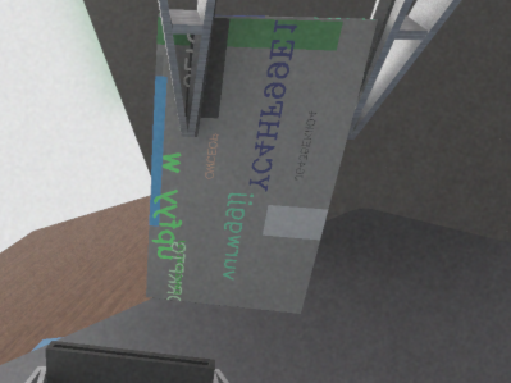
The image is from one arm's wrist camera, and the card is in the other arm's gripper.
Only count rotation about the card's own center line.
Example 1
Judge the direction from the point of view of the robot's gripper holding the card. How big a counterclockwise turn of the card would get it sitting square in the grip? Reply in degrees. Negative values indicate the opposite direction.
11
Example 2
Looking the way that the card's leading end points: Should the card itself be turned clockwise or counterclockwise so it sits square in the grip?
counterclockwise
